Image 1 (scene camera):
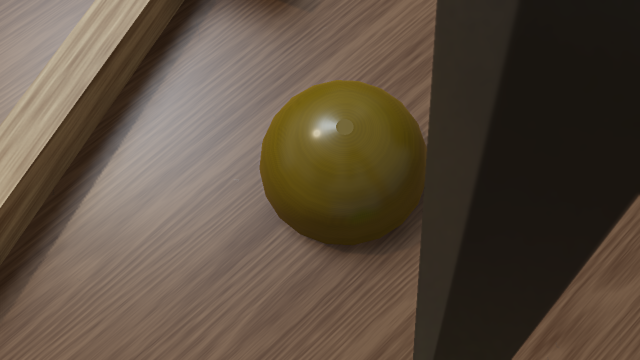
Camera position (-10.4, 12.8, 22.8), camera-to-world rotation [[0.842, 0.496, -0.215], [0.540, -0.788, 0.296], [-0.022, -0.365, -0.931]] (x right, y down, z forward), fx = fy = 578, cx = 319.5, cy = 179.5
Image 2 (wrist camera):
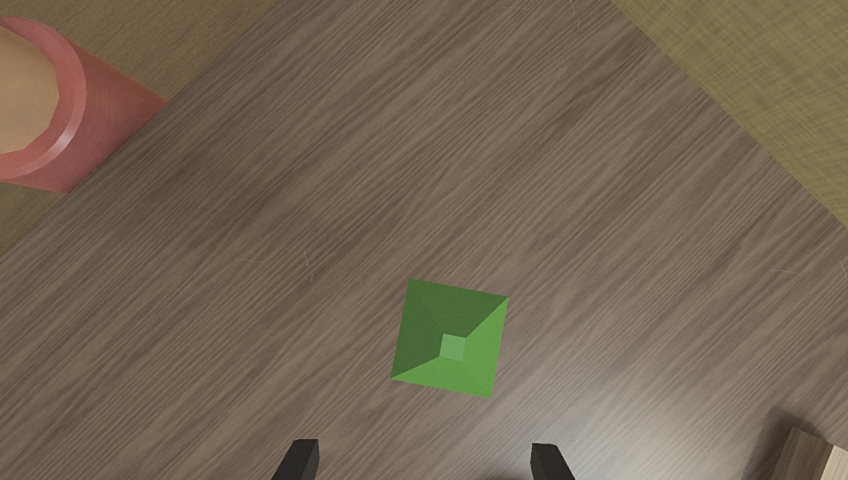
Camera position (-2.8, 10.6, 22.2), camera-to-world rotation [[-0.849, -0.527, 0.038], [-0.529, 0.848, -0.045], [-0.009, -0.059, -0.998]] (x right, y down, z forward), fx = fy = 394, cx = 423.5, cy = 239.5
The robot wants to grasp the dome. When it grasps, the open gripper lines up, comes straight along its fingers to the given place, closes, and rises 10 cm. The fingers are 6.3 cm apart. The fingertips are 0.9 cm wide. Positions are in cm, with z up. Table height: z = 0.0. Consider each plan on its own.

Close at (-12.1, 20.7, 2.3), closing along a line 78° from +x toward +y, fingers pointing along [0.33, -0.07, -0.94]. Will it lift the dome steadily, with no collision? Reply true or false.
false

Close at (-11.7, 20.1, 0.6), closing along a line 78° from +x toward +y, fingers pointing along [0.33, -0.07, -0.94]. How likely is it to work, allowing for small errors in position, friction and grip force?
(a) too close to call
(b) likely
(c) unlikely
c
